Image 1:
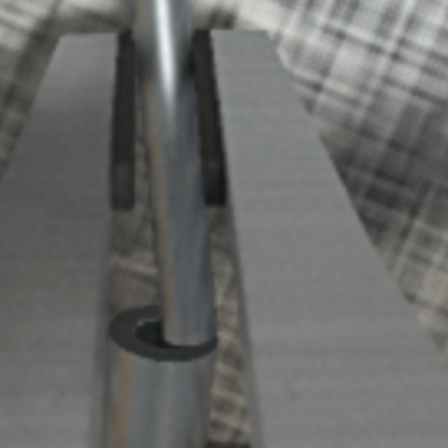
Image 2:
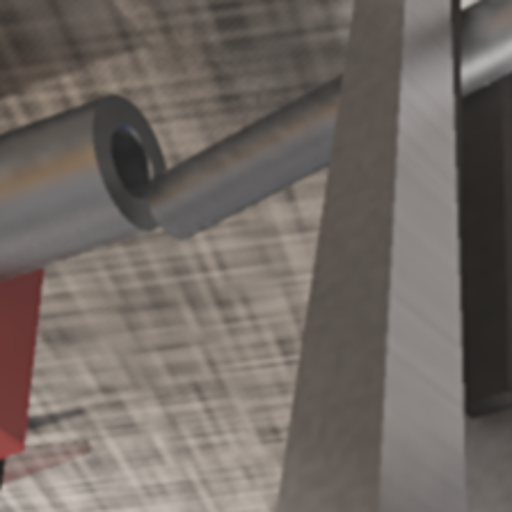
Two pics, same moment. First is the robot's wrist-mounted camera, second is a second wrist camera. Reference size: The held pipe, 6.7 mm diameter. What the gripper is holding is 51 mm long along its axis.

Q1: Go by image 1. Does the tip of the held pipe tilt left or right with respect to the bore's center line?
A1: right
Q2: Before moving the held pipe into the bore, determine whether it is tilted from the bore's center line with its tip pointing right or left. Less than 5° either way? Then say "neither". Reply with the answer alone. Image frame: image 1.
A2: right
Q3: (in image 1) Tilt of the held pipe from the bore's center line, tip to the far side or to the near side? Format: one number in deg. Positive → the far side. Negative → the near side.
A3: 0
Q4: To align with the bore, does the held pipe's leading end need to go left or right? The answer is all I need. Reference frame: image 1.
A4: left
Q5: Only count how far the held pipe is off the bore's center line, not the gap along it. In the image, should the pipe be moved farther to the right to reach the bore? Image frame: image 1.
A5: No
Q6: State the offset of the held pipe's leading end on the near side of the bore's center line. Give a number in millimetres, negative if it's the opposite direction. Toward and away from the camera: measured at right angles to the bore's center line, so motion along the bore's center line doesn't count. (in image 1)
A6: 4.2
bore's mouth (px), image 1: [163, 333]
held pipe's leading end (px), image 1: [190, 331]
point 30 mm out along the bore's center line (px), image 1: [189, 94]
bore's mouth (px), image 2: [132, 161]
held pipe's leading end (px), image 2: [171, 207]
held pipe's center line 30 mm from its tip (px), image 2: [431, 69]
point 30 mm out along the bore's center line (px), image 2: [419, 62]
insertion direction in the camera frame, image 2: [-0.91, 0.32, 0.25]
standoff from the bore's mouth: 2.8 mm
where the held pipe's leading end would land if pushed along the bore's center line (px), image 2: [146, 215]
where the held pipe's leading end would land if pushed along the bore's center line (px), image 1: [187, 354]
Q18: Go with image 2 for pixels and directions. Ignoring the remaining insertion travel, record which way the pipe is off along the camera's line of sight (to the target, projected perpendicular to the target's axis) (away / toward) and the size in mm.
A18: Toward, 0.8 mm
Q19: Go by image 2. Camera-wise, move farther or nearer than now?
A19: Farther
